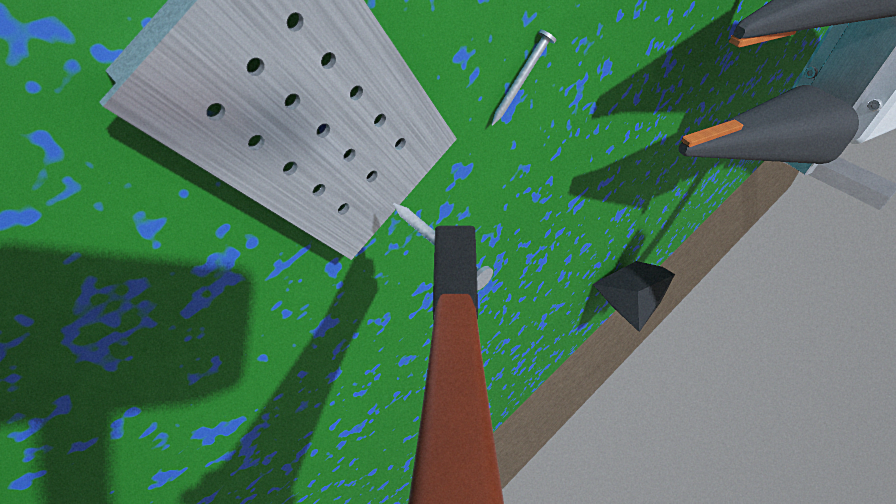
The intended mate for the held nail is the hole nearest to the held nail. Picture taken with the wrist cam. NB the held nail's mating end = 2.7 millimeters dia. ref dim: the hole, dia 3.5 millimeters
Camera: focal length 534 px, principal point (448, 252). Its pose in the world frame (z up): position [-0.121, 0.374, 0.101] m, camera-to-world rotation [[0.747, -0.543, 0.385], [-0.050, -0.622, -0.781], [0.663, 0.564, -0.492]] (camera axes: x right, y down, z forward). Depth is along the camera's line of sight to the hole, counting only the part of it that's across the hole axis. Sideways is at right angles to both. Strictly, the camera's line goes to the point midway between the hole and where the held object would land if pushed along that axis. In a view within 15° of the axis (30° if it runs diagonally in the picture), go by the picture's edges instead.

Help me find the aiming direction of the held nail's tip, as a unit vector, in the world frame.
[0.00, 0.00, -1.00]
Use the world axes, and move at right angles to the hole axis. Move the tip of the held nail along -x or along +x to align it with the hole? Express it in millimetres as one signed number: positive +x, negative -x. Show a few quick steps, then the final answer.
Move down in the image ≈ -1.7 mm, along [-0.89, -0.45, 0.00]
Move farther from the camera ≈ -1.6 mm, along [0.45, -0.89, 0.00]
x: -1.7 × -0.89 + -1.6 × 0.45 = 0.8 mm
Answer: +0.8
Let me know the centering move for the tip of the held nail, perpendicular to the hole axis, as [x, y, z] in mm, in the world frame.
[0.8, 2.2, 0.0]
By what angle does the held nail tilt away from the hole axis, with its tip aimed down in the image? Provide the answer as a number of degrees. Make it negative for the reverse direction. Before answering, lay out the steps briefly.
Tip at (393, 203)
30 mm back along its center line: (477, 274)
If it were straight, that would be at (477, 274)
The difference has a component of 0.0 px down in the image
At about 4.53 px/mm, that's 0.0 / 4.53 = 0.0 mm
Its tail end leans asin(0.0 / 30) = 0° that way
Answer: 0
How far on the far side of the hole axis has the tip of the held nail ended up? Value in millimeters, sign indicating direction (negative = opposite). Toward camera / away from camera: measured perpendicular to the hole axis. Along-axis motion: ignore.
+1.6
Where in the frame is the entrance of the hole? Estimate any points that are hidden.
(372, 176)
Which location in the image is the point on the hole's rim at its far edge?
(375, 179)
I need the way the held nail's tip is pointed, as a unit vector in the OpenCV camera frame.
[-0.66, -0.56, 0.49]
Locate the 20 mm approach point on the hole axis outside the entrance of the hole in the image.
(422, 218)
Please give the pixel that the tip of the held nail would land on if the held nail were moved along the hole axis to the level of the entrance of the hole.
(370, 184)
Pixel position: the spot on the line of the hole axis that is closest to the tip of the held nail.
(395, 195)
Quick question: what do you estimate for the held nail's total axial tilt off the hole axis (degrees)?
0°
